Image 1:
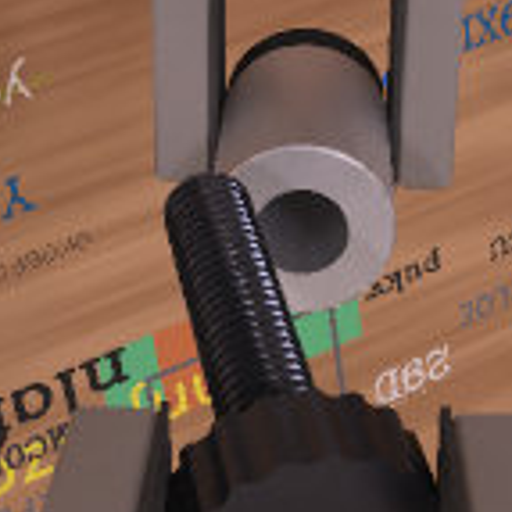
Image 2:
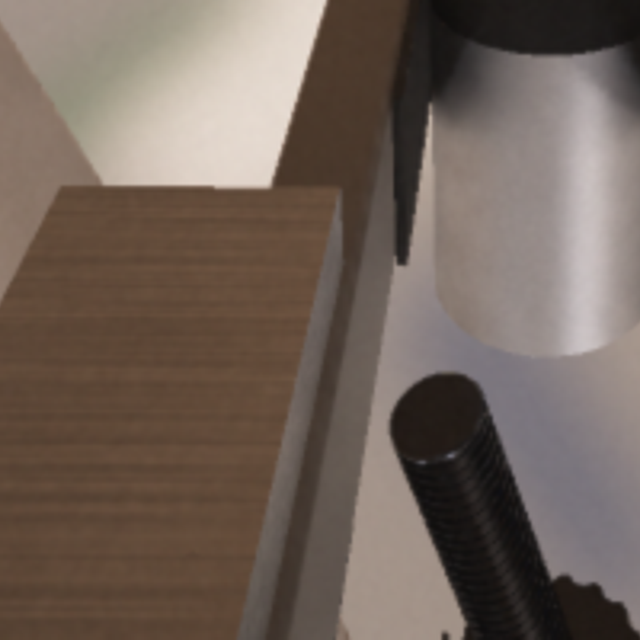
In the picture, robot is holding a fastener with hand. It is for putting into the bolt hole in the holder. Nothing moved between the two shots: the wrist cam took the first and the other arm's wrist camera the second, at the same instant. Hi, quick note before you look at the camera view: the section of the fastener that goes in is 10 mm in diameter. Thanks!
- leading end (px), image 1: (206, 206)
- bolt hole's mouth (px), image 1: (301, 232)
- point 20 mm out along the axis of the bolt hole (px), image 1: (299, 321)
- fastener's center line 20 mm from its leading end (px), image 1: (240, 320)
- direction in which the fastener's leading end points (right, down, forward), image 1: [-0.24, -0.54, 0.81]
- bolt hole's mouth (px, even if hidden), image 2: (546, 276)
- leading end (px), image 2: (436, 413)
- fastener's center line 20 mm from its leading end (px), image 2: (487, 544)
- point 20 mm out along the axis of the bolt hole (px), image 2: (545, 436)
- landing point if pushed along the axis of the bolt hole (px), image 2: (434, 333)
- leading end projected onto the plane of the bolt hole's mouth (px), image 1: (211, 169)
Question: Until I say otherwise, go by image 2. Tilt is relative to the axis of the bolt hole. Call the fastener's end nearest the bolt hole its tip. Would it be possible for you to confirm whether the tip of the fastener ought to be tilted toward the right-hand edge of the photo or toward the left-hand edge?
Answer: It ought to be tilted toward the right-hand edge.
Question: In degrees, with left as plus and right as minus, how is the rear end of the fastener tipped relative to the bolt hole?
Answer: -14°
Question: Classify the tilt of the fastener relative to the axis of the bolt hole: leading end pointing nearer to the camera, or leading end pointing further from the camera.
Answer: nearer
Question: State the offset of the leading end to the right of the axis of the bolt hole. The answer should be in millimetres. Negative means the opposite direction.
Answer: -11
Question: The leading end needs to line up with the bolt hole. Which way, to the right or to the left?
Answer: right
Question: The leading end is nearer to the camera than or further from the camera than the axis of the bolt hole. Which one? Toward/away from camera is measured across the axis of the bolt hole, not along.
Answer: nearer
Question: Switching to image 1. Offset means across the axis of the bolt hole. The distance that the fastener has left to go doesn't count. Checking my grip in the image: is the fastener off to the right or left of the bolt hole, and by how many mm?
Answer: Left, 11 mm
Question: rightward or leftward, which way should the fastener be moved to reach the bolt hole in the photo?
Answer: rightward
